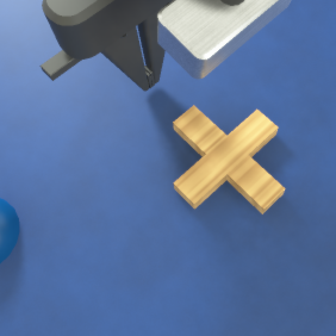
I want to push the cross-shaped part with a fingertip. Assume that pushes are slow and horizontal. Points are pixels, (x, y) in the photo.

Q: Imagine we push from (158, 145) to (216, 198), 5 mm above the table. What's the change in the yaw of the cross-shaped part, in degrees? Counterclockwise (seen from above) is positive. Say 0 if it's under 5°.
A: 35
